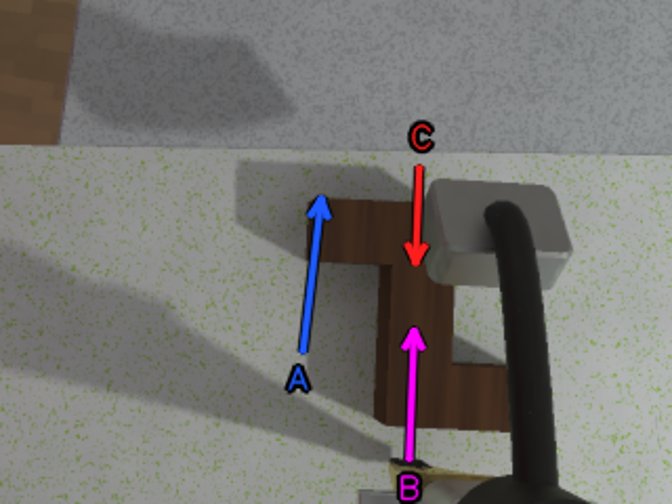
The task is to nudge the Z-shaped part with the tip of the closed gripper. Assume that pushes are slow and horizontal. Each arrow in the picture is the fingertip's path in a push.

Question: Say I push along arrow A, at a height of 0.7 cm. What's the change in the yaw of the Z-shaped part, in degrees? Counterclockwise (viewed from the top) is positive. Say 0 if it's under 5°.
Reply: -20
